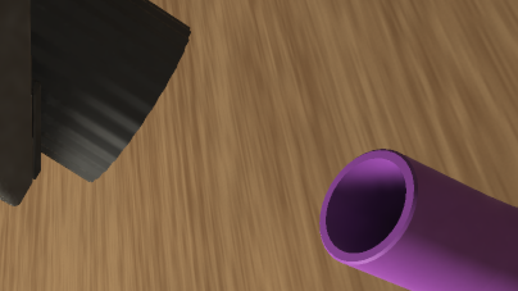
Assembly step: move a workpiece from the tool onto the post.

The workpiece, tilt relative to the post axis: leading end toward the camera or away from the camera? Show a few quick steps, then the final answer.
If it were straight, the workpiece would be seen about 65° from end-on
It's seen about 82° from end-on
Its back end leans 82 - 65 = 17° away from the camera, so its leading end points toward the camera
Answer: toward
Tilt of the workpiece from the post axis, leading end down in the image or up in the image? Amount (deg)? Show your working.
Leading end at (137, 105)
10 mm back along its center line: (67, 61)
If it were straight, that would be at (66, 74)
The difference has a component of 12.7 px up in the image
At about 8.58 px/mm, that's 12.7 / 8.58 = 1.5 mm
Its back end leans asin(1.5 / 10) = 9° that way, so its leading end points down in the image
Answer: down, 9 degrees
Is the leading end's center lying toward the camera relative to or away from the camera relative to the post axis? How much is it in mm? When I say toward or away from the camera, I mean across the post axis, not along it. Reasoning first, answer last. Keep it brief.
Leading end at (137, 105), post at (363, 205)
Gap along the axis ≈ 37.5 mm
Pushed straight on, it lands at (361, 204)
Its miss has a component of 2.1 px away from the camera
Scale that way ≈ 5.14 px/mm
Offset = 2.1 / 5.14 = 0.4 mm
Answer: away, 0.4 mm
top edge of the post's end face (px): (392, 149)
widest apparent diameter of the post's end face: 124 px
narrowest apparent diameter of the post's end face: 87 px
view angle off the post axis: 48 degrees
